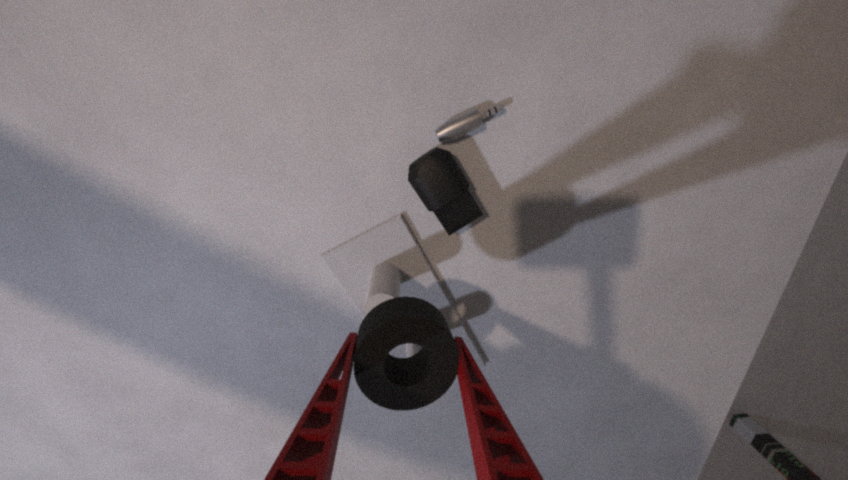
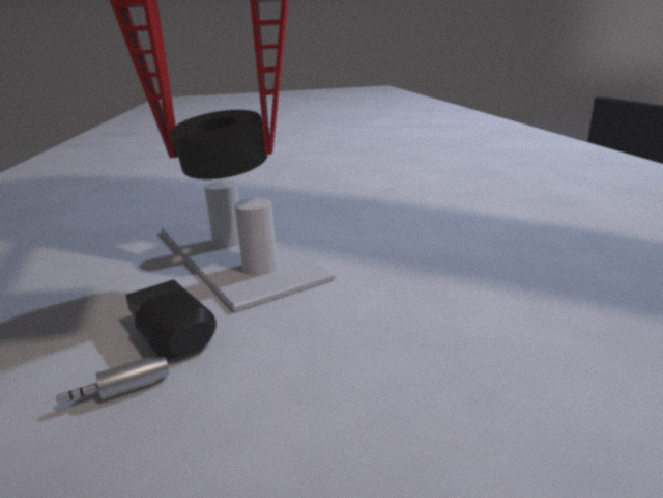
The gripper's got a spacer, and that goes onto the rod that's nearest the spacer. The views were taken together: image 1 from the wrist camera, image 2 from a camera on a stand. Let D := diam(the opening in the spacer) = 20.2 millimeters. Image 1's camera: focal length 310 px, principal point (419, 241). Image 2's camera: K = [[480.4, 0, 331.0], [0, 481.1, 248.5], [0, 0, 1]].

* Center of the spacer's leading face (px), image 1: (403, 339)
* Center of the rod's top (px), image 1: (381, 309)
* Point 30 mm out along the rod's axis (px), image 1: (377, 347)
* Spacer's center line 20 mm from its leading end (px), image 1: (407, 364)
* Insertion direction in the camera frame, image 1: [-0.05, -0.38, 0.92]
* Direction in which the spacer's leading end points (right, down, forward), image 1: [-0.13, -0.23, 0.97]
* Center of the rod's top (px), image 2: (253, 203)
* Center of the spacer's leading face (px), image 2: (225, 161)
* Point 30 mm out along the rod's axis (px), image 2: (246, 147)
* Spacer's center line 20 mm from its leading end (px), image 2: (216, 124)
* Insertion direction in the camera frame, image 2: [0.04, 0.92, 0.39]
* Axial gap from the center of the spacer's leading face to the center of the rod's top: 22.7 mm
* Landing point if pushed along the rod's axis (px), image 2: (230, 203)
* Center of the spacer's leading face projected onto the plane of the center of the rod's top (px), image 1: (403, 311)
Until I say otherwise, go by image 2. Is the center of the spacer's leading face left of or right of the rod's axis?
Left
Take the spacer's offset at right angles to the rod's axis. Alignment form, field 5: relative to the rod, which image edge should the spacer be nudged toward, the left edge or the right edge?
Right edge
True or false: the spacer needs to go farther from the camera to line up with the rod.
False
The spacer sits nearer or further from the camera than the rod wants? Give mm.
Further, 3.5 mm.
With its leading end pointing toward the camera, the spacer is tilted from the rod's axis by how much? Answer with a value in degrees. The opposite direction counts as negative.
-8
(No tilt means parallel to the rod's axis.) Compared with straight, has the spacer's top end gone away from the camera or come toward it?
Toward
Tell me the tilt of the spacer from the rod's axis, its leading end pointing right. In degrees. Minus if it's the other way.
6
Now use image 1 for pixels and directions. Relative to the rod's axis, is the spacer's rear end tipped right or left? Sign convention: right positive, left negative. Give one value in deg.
4
